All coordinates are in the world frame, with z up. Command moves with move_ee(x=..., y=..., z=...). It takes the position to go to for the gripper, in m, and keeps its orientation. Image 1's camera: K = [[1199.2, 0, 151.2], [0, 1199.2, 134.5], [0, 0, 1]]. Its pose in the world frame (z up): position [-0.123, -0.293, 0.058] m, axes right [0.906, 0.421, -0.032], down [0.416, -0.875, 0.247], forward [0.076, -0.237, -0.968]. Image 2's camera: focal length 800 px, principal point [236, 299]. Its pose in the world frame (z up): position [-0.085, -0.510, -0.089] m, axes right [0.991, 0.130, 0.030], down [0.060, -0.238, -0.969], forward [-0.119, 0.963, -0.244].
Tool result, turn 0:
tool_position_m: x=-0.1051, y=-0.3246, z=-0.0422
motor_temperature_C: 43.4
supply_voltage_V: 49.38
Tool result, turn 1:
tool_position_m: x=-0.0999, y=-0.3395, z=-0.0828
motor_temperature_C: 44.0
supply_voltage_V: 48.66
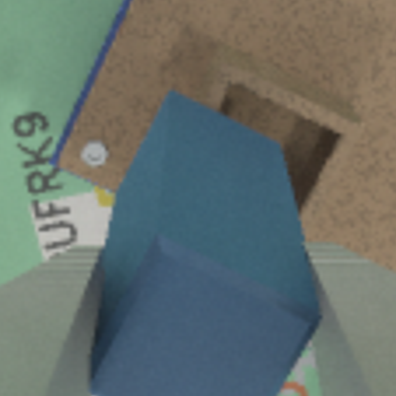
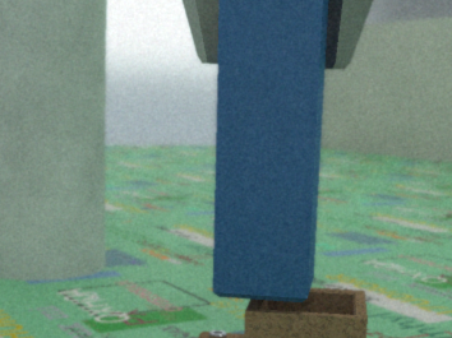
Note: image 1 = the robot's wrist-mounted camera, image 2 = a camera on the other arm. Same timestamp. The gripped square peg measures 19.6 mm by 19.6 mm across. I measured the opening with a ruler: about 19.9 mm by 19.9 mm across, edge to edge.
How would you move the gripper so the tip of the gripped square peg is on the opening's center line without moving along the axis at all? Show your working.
Now at x=-0.0999, y=-0.3395, z=-0.0828
Move by x=0.0093, y=0.0043, z=0.0000
x: -0.0999 + 0.0093 = -0.0906
y: -0.3395 + 0.0043 = -0.3352
z: -0.0828 + 0.0000 = -0.0828
=> move_ee(x=-0.0906, y=-0.3352, z=-0.0828)

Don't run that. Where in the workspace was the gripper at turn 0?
x=-0.1051, y=-0.3246, z=-0.0422
